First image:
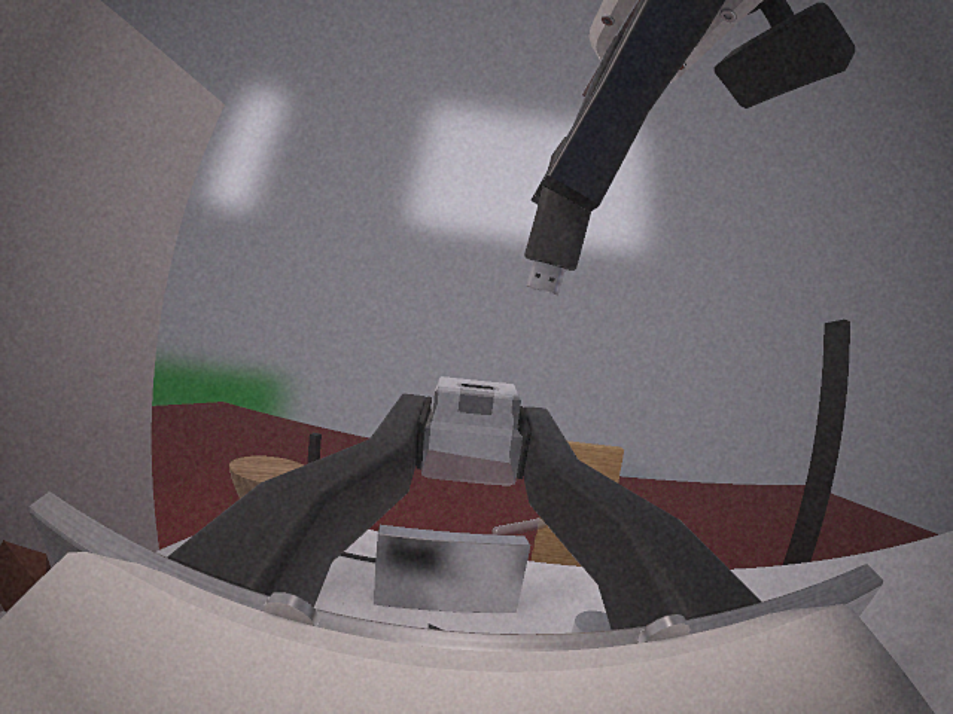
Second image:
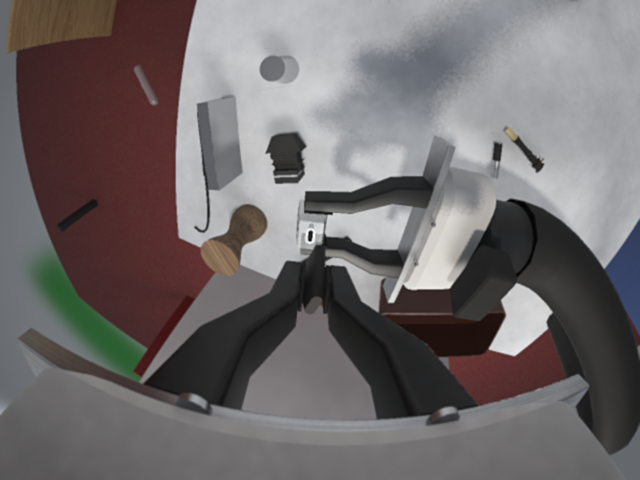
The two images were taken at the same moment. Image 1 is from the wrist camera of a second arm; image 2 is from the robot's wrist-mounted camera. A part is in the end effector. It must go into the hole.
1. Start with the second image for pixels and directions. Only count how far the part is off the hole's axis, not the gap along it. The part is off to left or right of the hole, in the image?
Right
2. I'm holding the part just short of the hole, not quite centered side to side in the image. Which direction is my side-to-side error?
Rightward.
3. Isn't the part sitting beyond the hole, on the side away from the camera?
No
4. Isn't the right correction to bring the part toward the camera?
No
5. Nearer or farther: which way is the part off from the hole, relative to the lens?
Nearer
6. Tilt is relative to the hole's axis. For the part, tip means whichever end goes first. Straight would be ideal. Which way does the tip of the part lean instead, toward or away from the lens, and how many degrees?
Away from the lens, 9°
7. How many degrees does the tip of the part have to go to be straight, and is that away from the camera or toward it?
9°, toward the camera
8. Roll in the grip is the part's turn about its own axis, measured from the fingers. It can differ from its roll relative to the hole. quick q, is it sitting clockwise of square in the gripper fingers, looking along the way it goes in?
yes
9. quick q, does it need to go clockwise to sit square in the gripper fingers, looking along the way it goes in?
no
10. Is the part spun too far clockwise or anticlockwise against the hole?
clockwise
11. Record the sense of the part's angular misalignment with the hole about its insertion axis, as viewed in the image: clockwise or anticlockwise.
clockwise
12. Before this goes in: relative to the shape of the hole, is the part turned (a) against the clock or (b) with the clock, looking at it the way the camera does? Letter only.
b
